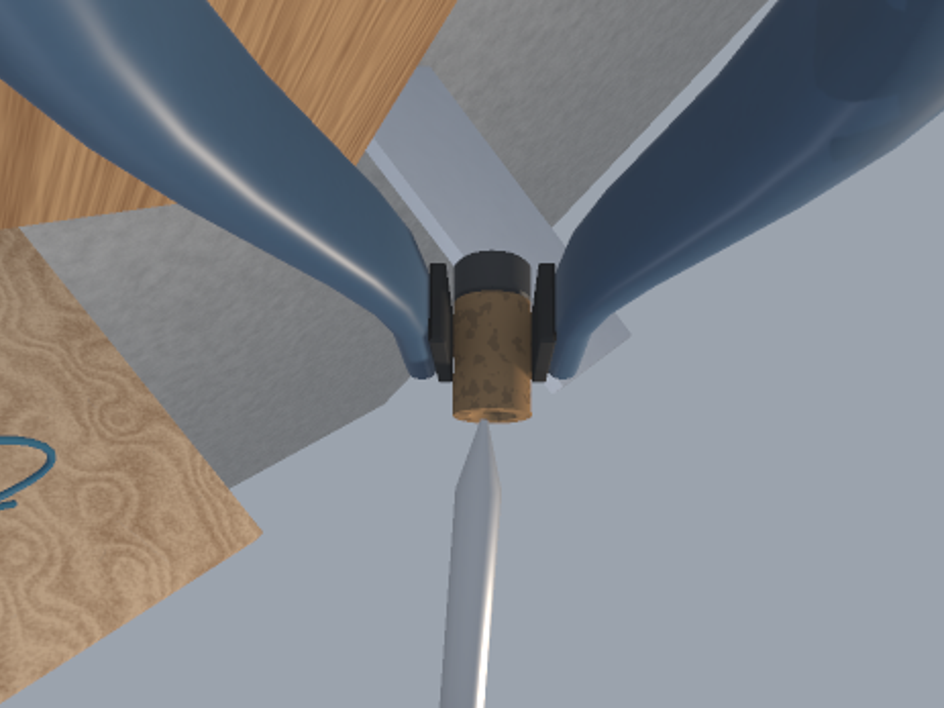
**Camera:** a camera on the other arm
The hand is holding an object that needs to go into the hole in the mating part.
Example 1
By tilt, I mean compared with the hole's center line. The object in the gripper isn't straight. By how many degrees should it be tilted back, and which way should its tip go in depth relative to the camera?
14°, tip away from the camera
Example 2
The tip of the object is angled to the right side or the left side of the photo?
It is angled to the right side.
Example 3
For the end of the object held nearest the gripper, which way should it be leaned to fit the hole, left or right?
right
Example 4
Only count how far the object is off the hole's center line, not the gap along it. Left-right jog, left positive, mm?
-1 mm
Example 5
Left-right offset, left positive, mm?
1 mm
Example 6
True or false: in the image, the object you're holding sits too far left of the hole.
True
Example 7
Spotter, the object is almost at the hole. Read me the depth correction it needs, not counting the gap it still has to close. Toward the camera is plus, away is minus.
-40 mm
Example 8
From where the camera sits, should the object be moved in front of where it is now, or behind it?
behind
